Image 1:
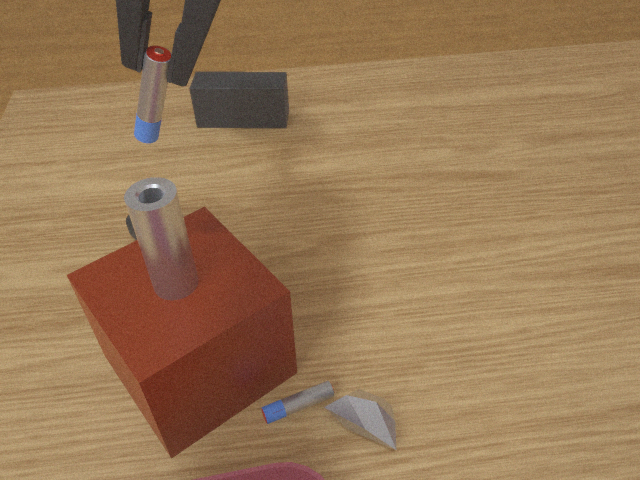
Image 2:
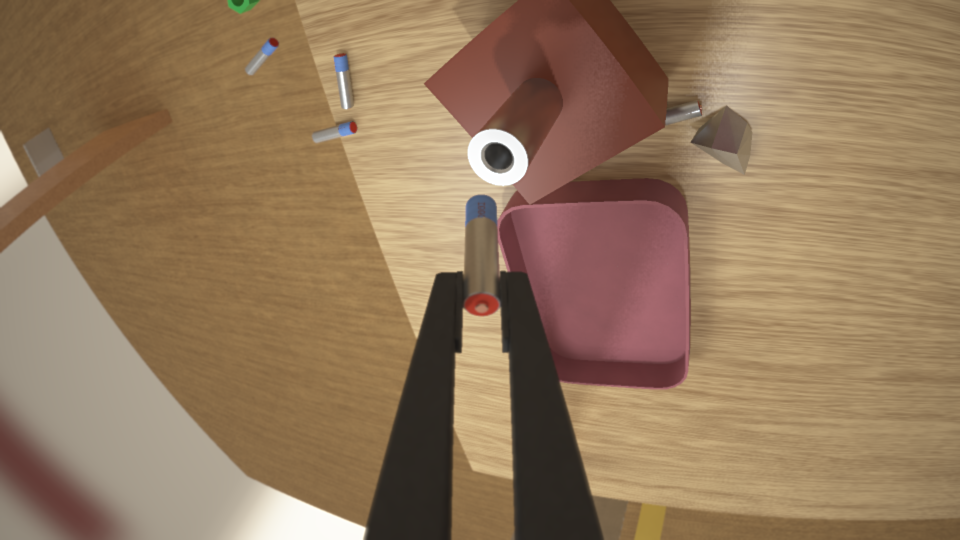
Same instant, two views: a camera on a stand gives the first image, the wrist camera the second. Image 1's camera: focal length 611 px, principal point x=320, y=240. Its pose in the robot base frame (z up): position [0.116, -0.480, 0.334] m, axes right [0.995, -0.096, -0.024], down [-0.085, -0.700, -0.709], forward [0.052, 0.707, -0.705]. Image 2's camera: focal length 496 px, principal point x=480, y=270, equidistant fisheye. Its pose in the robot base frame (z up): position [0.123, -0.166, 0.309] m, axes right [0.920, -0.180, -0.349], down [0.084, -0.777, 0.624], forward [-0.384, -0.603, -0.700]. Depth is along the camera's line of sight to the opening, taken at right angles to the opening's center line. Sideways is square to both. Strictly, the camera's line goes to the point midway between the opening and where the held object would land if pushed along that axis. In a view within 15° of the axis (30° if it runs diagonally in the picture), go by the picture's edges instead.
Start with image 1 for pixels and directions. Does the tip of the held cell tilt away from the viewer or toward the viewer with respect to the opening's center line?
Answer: away

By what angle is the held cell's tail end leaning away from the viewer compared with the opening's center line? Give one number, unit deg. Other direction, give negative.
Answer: -13

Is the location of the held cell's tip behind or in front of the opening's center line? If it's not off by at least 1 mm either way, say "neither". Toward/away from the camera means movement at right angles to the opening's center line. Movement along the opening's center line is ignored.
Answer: in front

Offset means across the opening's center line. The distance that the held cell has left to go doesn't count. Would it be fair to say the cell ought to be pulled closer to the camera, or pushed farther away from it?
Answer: pushed
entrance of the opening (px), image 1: x=150, y=193
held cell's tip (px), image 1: x=146, y=135
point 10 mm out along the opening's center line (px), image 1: x=145, y=177
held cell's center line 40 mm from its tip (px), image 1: x=157, y=61
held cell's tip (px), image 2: x=481, y=206
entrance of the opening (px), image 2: x=497, y=158
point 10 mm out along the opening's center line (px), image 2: x=488, y=169
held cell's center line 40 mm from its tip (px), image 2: x=481, y=294
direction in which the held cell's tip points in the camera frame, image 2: [0.00, -0.71, 0.70]
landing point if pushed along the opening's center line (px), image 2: x=511, y=160
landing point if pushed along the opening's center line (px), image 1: x=162, y=194

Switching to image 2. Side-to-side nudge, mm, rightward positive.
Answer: -5 mm

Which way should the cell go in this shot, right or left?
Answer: It should go left.

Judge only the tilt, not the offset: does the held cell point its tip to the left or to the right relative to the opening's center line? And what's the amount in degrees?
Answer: left, 20 degrees

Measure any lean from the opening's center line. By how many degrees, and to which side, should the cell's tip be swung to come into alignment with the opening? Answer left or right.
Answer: 20 degrees, right
